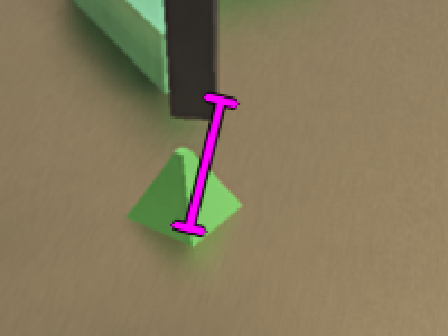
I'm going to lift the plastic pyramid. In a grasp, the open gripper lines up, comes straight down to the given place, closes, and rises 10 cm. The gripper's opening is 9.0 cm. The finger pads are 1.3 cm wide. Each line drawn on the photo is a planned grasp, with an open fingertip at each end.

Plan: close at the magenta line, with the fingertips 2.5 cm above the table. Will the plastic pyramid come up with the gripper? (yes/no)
no
